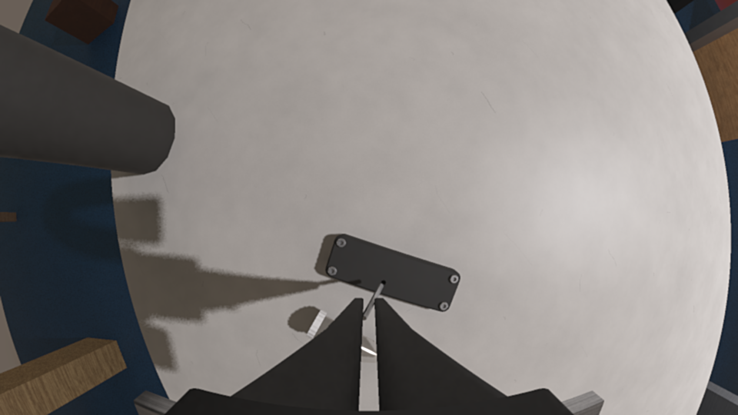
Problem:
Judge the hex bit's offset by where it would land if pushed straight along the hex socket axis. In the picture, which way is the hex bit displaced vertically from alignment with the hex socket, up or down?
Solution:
Up
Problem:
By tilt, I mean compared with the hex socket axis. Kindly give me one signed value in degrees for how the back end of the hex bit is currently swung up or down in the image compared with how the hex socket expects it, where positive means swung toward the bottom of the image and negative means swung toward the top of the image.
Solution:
+10°
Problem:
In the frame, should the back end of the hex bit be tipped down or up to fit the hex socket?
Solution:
up
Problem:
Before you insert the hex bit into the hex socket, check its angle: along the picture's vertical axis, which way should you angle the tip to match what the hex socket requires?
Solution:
Down
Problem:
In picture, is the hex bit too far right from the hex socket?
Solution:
No
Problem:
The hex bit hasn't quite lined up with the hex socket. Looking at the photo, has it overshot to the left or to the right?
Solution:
It has overshot to the left.
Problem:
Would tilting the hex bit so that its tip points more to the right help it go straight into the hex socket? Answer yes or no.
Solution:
no
